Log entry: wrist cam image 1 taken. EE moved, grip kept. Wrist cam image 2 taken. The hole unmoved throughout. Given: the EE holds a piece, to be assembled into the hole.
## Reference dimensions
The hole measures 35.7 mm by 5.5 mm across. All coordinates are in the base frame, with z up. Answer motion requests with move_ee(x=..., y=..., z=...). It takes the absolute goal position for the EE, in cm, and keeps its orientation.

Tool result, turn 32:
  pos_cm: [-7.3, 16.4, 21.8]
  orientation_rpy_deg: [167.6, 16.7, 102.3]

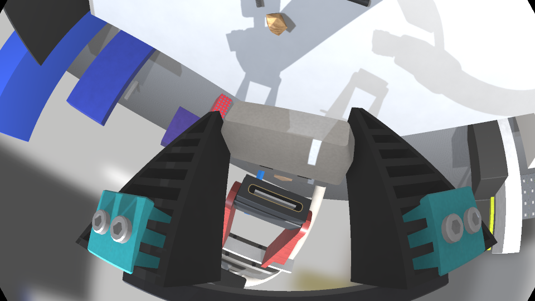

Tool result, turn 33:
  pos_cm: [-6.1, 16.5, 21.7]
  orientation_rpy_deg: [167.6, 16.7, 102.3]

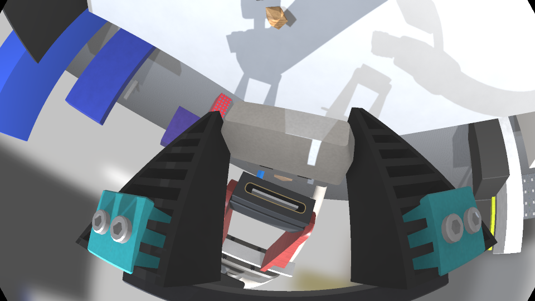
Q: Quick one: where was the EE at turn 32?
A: [-7.3, 16.4, 21.8]
